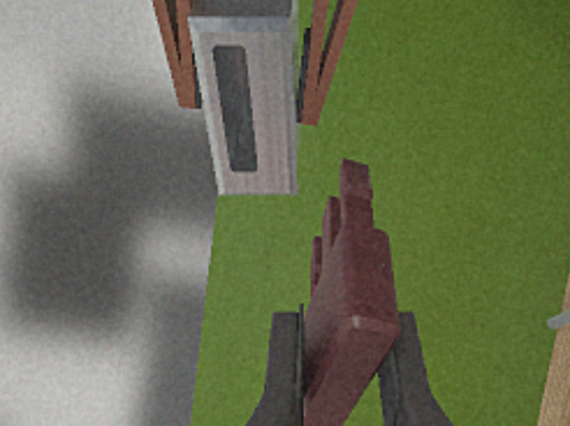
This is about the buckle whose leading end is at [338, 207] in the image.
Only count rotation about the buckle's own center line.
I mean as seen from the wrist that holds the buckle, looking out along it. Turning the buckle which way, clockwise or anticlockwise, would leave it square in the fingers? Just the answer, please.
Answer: Anticlockwise

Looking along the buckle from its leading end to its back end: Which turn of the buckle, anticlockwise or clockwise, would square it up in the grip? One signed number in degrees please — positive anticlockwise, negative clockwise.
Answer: -18

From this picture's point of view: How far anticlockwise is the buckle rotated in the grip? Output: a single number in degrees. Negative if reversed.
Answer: -18
